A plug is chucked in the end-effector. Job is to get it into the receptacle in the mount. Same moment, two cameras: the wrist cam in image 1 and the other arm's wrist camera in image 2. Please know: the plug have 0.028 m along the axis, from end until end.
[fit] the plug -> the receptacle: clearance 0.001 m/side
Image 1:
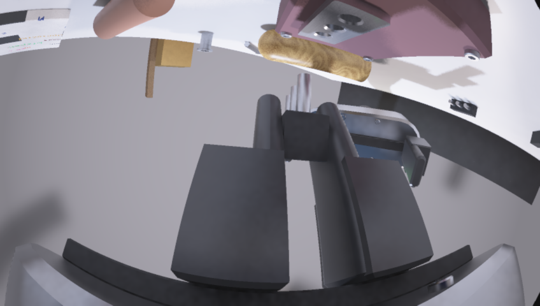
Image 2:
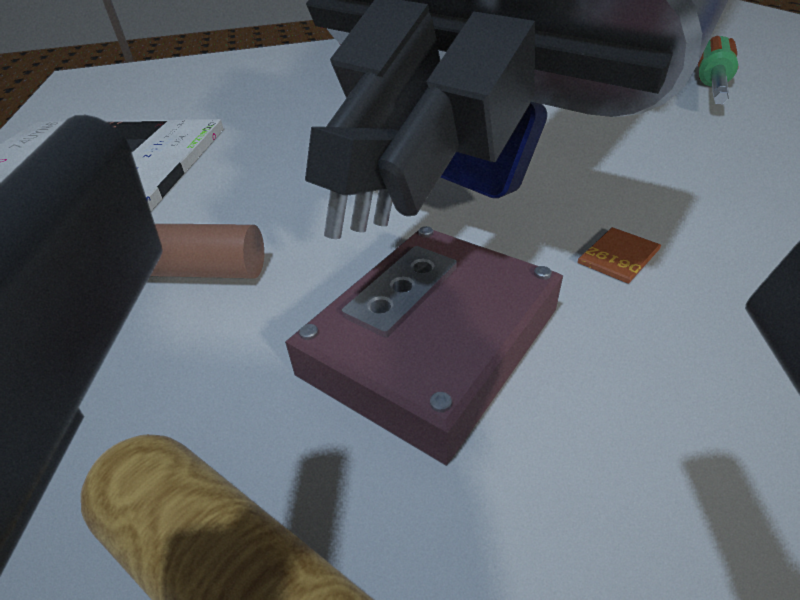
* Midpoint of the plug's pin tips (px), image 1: [296, 87]
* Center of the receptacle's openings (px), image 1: [334, 28]
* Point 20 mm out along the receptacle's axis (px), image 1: [326, 81]
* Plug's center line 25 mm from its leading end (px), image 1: [292, 151]
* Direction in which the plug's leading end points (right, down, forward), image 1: [0.08, -1.00, 0.01]
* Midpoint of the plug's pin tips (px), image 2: [358, 229]
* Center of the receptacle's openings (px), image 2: [402, 284]
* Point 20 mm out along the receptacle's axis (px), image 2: [399, 233]
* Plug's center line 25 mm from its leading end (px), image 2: [373, 142]
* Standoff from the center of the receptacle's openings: 24.2 mm
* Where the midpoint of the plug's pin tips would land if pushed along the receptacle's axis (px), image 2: [365, 292]
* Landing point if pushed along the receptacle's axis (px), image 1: [306, 29]

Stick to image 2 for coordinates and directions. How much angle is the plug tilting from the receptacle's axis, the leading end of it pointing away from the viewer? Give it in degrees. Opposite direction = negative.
-15.1

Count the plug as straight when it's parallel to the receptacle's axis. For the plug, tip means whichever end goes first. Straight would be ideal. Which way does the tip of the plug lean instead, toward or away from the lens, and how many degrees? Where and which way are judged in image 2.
Toward the lens, 15.1°

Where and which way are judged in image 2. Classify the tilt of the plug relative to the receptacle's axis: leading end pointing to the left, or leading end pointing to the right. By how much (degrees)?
Left, 15.2 degrees

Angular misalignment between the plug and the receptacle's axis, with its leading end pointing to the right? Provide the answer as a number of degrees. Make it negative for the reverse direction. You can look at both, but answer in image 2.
-15.2

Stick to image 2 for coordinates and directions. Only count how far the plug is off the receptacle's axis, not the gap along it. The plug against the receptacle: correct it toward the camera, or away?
away

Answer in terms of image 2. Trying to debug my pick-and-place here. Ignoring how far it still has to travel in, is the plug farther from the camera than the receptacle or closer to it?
Closer

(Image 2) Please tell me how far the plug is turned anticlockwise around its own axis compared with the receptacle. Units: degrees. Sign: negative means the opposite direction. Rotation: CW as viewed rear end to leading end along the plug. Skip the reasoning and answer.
2.9

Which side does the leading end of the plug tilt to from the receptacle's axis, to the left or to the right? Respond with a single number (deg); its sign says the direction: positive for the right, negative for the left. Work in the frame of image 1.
-8.1

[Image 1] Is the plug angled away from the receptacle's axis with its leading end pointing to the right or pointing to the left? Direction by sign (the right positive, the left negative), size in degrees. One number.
-8.1

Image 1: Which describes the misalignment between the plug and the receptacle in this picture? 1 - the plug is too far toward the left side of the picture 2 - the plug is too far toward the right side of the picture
1

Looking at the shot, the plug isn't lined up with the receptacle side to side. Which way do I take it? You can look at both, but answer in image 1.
Right
